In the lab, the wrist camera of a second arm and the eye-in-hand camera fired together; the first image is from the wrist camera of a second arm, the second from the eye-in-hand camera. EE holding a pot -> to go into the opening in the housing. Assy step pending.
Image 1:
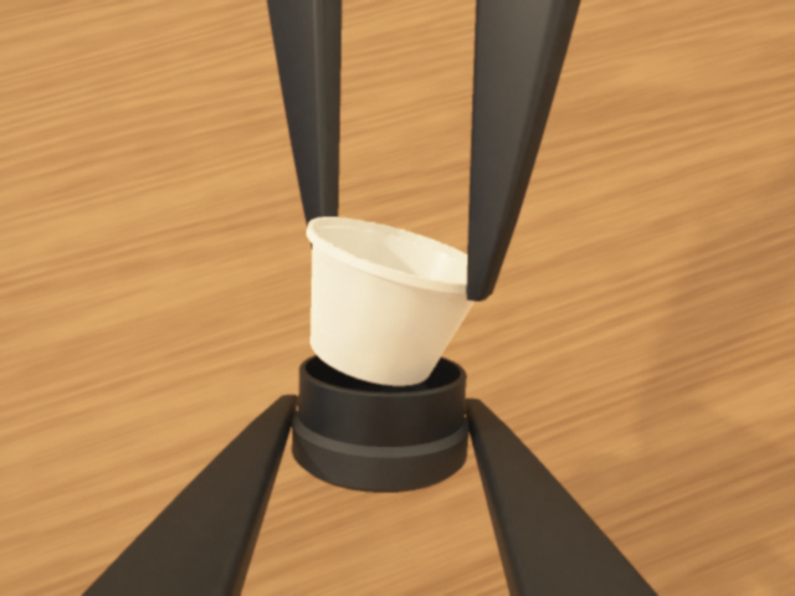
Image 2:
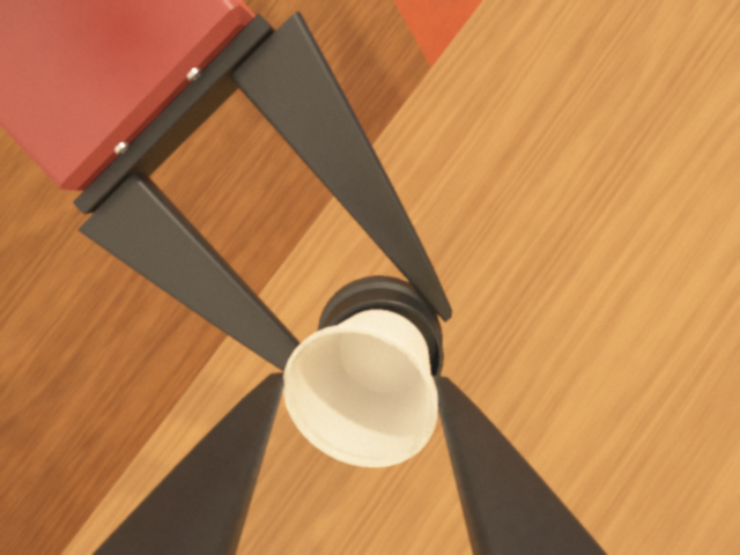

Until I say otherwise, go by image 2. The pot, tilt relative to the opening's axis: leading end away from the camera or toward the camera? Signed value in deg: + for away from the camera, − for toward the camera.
-1.9
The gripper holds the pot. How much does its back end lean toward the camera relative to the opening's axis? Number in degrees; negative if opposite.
-1.9
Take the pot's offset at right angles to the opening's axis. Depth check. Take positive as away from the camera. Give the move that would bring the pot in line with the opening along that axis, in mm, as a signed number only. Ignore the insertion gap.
+4.7
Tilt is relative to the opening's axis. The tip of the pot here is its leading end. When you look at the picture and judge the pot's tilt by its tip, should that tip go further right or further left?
The tip should go further left.
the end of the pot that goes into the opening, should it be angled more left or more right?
left
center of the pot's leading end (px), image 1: (370, 354)
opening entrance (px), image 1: (383, 367)
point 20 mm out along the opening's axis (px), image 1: (386, 292)
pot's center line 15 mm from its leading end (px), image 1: (386, 300)
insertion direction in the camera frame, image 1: [-0.05, 0.99, 0.17]
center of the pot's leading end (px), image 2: (381, 353)
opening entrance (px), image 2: (380, 360)
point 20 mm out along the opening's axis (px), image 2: (382, 389)
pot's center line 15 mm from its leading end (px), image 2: (369, 376)
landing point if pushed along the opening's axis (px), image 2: (381, 347)
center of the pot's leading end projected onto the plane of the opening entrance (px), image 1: (370, 370)
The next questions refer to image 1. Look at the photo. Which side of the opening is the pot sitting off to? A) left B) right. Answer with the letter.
A
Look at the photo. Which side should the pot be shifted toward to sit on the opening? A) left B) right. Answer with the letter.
B
